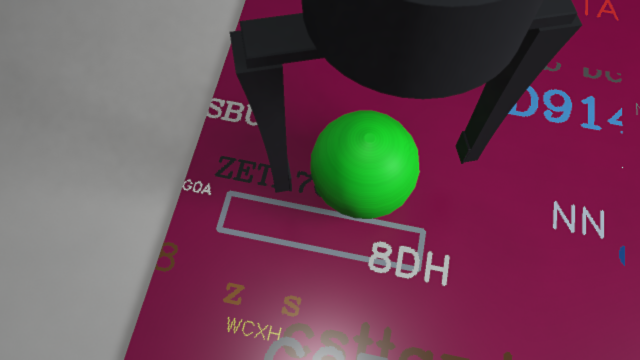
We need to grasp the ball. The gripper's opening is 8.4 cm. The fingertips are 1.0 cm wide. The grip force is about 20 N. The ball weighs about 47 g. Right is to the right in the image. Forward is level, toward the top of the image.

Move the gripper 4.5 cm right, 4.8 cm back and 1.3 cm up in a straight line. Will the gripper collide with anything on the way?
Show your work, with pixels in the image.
Path of the gripper's tip: (375, 168) to (485, 254)
Height above the table: 2.9 cm to 4.2 cm
Nothing is in the way.
Answer: No.
